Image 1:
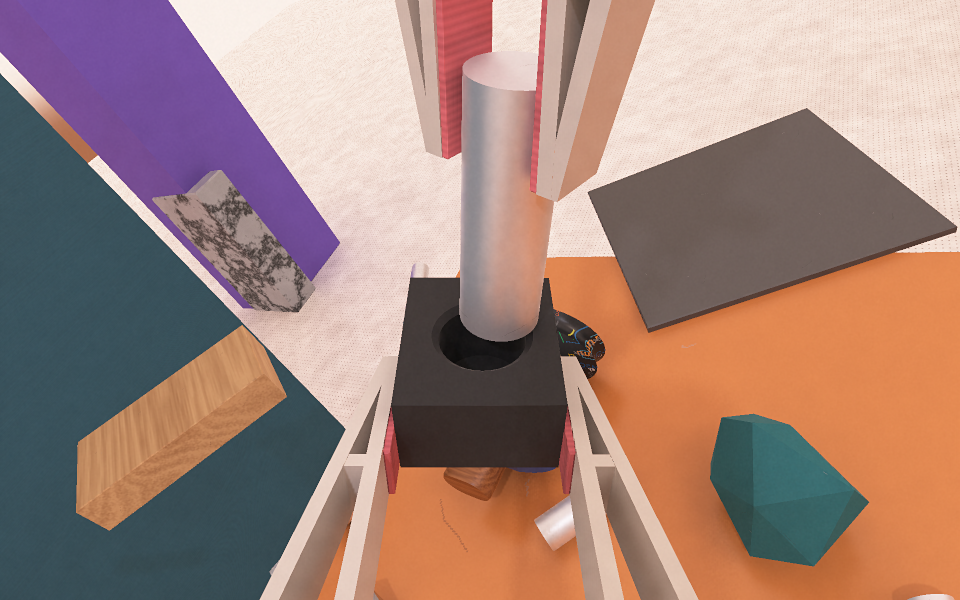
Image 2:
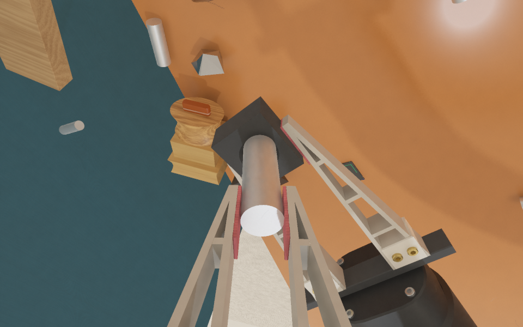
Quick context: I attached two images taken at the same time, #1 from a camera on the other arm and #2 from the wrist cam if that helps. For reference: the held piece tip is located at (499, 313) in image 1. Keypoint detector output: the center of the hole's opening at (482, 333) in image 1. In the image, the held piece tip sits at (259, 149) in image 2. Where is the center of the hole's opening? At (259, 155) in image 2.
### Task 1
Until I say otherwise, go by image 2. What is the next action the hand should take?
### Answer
Tilt the held piece's tail end 2° left, pivoting on its tip. Move the held piece 4.2 mm away from the camera. Then guide it straight in.
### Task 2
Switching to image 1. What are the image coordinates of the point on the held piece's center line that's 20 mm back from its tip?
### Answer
(506, 214)
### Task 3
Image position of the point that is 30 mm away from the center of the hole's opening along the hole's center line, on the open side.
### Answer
(483, 171)
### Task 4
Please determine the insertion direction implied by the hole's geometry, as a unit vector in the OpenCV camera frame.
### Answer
[0.00, 0.76, 0.65]
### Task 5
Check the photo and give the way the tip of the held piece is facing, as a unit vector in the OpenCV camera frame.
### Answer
[-0.03, 0.75, 0.66]
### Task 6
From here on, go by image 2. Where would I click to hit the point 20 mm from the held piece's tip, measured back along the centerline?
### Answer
(260, 178)
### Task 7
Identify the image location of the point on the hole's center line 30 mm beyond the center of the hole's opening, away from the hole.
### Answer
(257, 203)
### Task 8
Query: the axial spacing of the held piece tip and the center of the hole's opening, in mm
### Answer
1.8
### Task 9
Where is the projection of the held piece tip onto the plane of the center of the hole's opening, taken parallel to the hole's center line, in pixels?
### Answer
(259, 146)
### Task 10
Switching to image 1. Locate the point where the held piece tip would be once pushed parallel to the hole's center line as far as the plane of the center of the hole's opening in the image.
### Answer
(498, 321)
